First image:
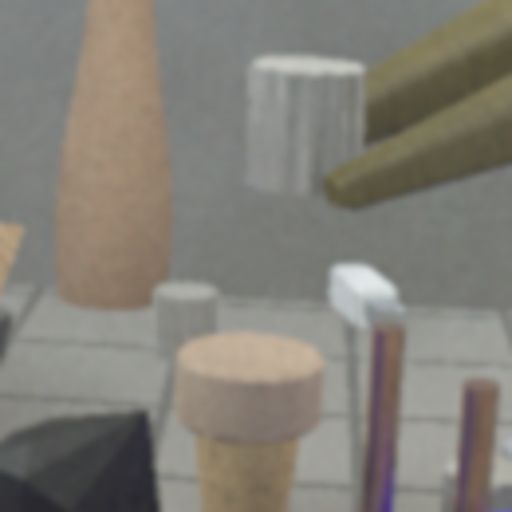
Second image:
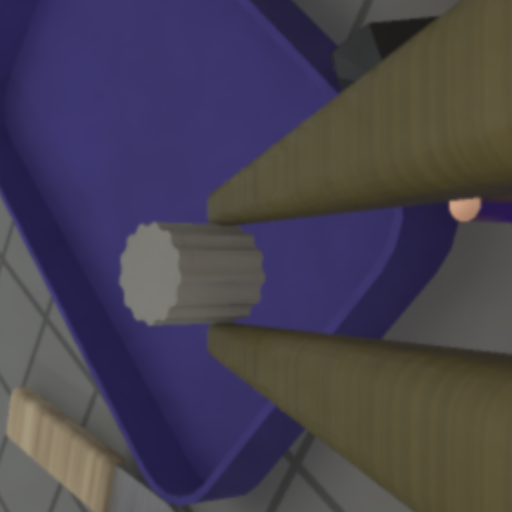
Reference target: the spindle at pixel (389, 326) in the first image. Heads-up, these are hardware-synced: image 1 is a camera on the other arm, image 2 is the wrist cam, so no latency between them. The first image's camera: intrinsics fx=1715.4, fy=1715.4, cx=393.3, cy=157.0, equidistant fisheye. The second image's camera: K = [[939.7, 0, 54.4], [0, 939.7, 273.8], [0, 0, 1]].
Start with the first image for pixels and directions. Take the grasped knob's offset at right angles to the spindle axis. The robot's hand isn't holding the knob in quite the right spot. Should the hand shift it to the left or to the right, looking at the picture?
It should shift it to the right.
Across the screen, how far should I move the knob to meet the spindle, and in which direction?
14.5 mm to the right
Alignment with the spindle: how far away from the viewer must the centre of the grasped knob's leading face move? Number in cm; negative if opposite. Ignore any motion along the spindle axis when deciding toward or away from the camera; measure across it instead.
2.37
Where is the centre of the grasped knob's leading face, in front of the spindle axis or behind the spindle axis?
In front
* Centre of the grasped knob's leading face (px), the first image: [302, 183]
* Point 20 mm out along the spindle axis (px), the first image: [396, 206]
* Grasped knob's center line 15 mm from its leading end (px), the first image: [308, 81]
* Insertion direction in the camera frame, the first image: [-0.06, 0.98, 0.19]
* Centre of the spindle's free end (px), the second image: [464, 204]
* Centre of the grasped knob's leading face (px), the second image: [230, 273]
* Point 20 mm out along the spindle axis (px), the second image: [381, 199]
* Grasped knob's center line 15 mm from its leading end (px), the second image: [160, 273]
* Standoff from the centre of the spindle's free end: 2.78 cm
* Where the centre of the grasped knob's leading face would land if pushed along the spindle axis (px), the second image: [344, 273]
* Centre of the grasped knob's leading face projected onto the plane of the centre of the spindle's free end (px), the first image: [293, 365]
